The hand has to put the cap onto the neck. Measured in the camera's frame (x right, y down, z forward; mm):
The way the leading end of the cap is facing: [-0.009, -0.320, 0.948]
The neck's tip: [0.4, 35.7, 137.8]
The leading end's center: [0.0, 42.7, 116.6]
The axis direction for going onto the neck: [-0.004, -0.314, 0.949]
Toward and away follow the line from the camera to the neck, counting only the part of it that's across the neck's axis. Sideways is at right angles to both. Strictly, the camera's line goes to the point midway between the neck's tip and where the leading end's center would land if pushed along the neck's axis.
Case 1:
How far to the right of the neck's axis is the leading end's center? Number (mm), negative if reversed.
-0.5

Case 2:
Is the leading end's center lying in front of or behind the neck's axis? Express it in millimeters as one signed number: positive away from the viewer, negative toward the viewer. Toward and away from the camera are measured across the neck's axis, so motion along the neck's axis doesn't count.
0.0

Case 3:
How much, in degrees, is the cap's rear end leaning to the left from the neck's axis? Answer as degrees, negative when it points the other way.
-0.2
